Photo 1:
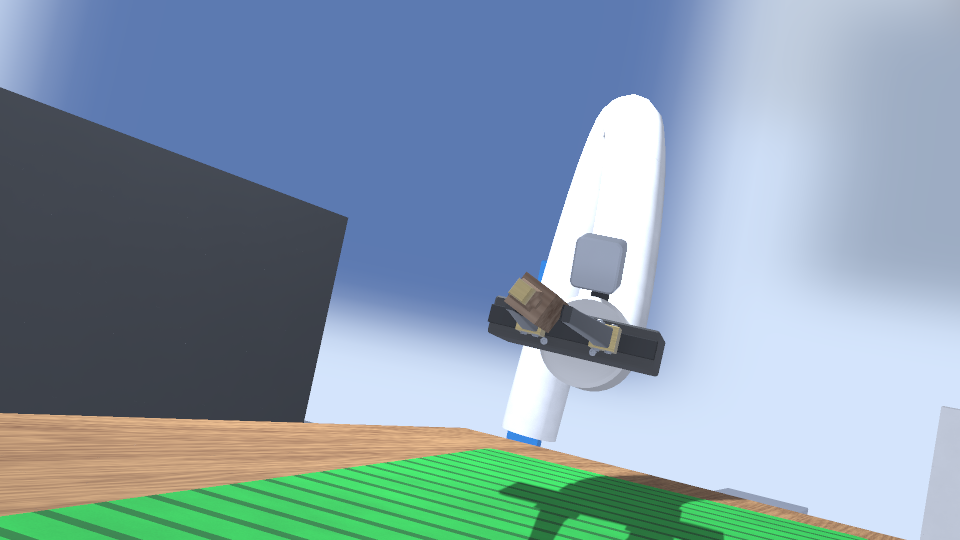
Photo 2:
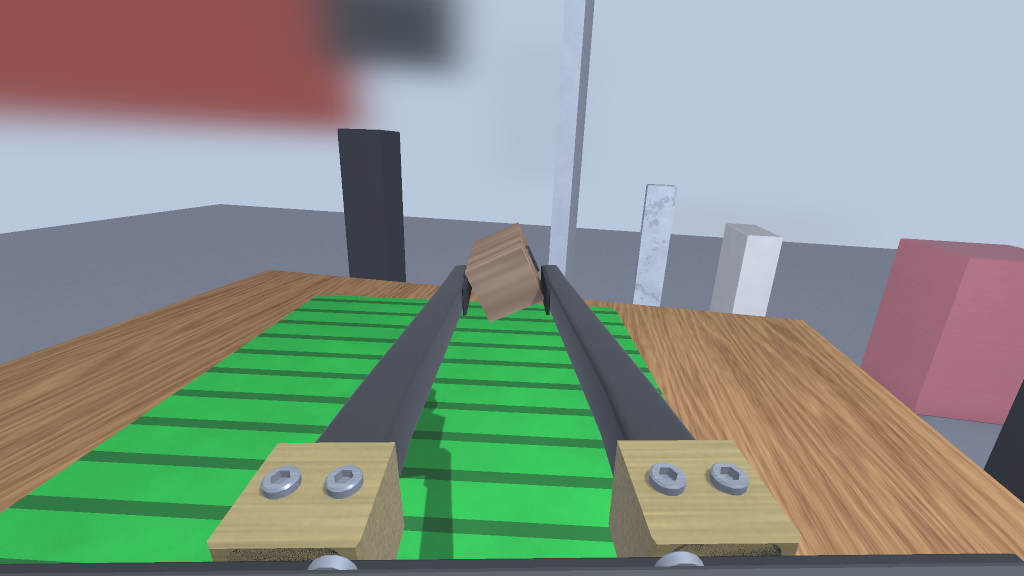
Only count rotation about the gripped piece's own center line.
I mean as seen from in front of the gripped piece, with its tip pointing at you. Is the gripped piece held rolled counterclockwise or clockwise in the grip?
Clockwise
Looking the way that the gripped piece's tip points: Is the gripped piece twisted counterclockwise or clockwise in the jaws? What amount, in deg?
Counterclockwise, 24°
